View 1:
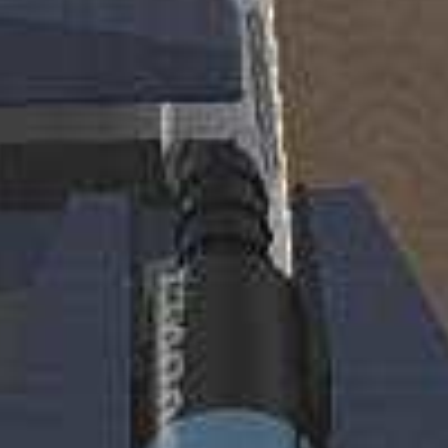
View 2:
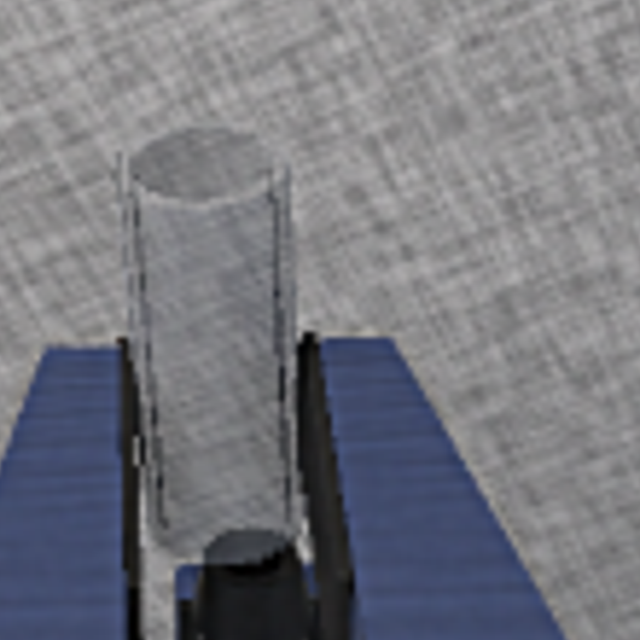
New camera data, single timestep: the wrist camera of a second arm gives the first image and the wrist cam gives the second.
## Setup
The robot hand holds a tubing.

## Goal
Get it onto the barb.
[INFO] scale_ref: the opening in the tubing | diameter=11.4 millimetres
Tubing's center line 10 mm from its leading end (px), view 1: [219, 124]
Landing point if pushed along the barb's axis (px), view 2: [226, 557]
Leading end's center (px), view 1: [221, 166]
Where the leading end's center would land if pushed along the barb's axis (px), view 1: [222, 189]
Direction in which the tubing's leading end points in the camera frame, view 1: [-0.01, 0.49, -0.87]
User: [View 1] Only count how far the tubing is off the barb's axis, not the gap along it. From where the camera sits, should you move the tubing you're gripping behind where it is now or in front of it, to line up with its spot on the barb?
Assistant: In front
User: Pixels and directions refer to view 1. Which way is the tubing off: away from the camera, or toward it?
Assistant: away
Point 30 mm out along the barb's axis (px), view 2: [252, 269]
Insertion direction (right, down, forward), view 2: [0.03, 0.87, 0.49]
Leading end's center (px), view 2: [226, 515]
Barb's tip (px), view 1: [221, 173]
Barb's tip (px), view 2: [252, 557]
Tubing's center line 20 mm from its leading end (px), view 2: [212, 326]
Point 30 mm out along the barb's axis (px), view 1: [218, 42]
